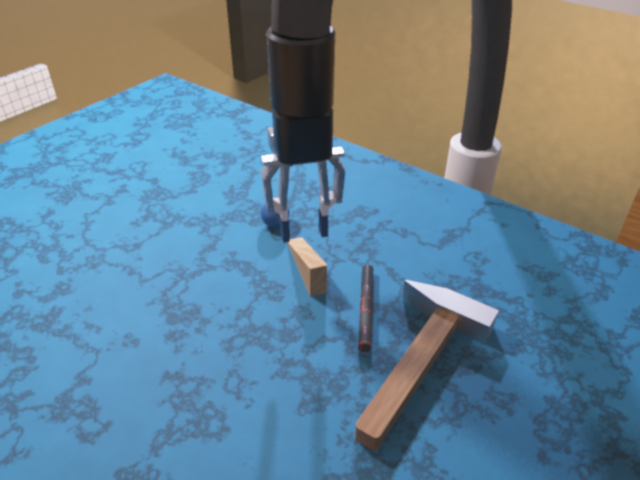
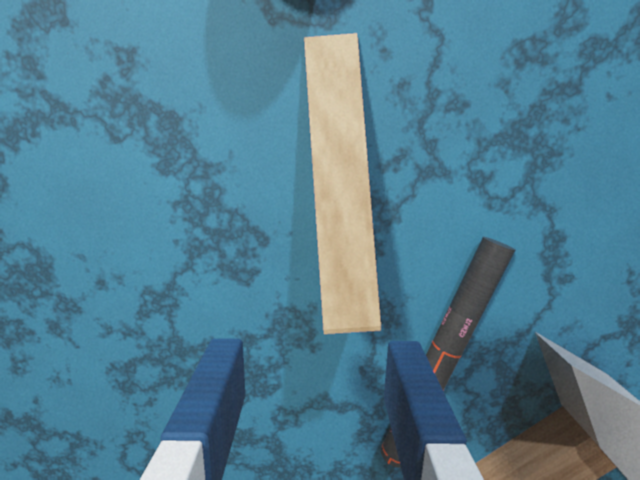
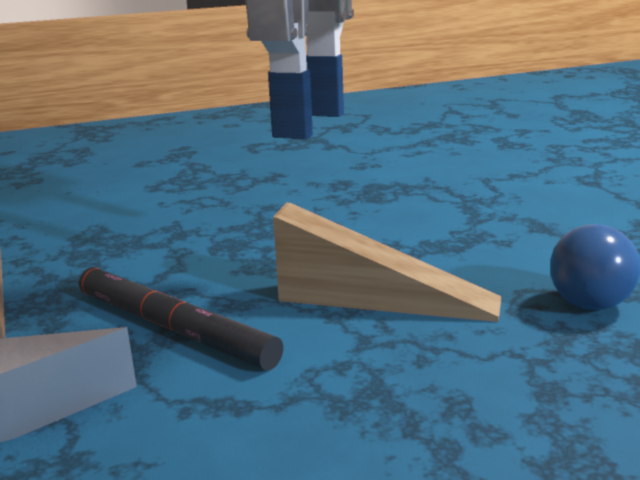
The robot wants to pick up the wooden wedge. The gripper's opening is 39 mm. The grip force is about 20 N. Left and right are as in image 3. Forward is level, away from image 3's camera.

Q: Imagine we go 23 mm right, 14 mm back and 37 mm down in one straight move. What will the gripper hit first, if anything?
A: Nothing
